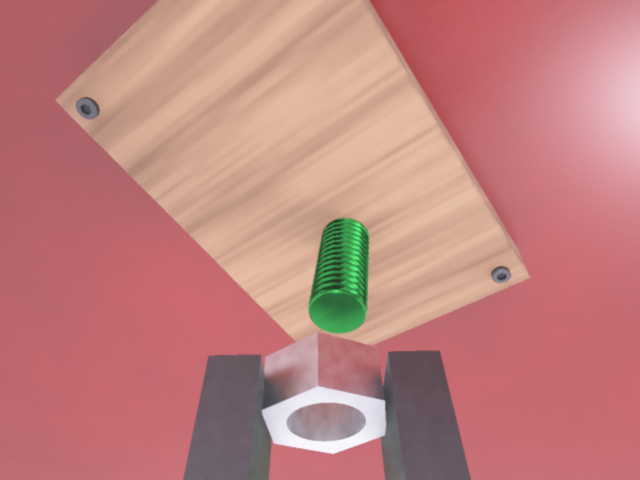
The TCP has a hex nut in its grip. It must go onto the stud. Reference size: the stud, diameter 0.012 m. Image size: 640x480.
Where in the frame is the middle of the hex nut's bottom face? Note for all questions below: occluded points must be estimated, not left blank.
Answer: [325, 368]
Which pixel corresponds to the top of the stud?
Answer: [337, 313]
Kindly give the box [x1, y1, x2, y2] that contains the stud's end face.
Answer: [308, 291, 366, 334]
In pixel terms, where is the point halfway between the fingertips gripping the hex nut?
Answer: [325, 389]
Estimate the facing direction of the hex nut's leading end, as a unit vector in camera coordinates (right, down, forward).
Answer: [-0.03, -0.66, 0.75]
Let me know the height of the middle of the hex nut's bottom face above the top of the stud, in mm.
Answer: 12
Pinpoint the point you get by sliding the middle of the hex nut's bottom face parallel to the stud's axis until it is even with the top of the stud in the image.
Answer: [330, 321]
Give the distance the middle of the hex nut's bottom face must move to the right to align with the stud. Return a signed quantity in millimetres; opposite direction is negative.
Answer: 1
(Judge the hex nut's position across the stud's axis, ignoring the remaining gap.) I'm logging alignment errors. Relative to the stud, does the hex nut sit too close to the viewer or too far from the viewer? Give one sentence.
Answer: It sits too far from the viewer.
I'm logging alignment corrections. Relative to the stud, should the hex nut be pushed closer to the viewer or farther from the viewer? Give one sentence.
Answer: It should be pushed closer to the viewer.
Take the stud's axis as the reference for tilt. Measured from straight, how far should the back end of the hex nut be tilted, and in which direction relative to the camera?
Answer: 7°, toward the camera
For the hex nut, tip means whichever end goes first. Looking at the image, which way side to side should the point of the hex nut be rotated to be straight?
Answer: Right
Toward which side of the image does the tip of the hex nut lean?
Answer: Left
